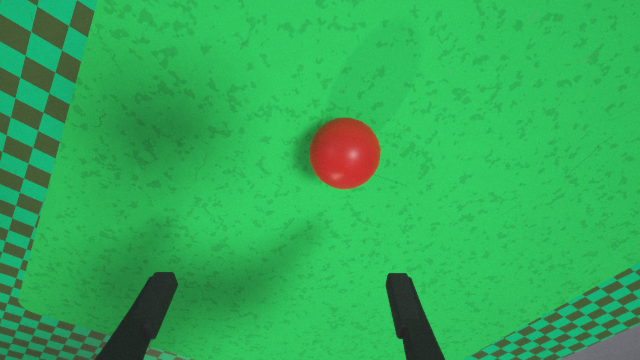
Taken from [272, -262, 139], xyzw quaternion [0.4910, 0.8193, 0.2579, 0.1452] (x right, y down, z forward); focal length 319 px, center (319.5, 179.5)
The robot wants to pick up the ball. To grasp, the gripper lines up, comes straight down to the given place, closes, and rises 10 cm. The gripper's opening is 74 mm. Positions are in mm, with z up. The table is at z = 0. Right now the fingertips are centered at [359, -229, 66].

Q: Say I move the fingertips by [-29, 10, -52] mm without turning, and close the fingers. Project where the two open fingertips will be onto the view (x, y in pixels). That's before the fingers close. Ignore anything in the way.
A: [257, 152] and [420, 154]

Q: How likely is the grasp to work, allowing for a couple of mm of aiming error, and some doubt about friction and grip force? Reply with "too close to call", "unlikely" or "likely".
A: likely
